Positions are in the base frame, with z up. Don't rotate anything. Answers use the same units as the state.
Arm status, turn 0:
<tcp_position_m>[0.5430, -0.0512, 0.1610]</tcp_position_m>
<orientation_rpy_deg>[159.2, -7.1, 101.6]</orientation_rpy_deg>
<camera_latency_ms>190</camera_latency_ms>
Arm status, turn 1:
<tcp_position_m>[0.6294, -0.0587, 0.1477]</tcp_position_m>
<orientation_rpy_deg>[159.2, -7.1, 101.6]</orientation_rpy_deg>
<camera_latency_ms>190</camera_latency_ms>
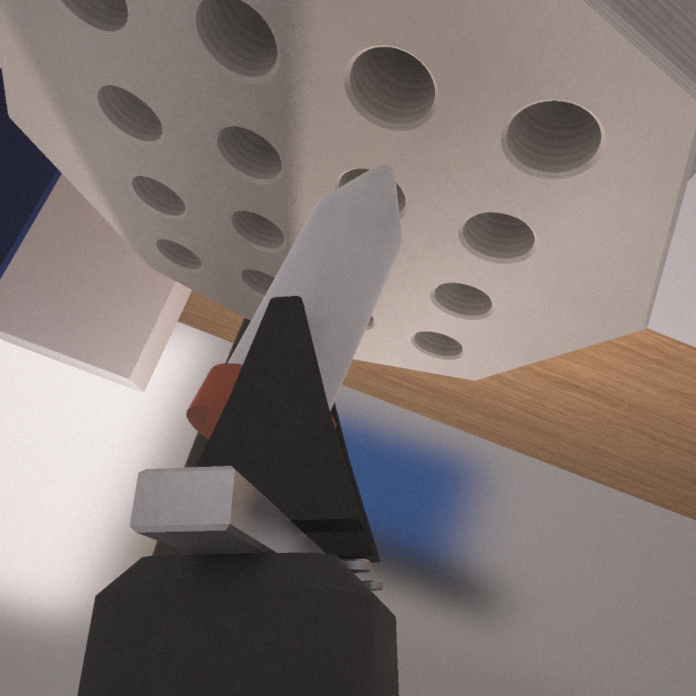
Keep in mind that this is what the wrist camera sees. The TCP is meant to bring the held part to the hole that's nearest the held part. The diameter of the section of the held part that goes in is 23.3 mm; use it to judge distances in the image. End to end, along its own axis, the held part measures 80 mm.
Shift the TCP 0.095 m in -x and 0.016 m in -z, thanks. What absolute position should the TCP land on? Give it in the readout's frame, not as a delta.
[0.5344, -0.0587, 0.1317]
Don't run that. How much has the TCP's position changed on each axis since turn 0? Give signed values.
[0.0864, -0.0075, -0.0133]
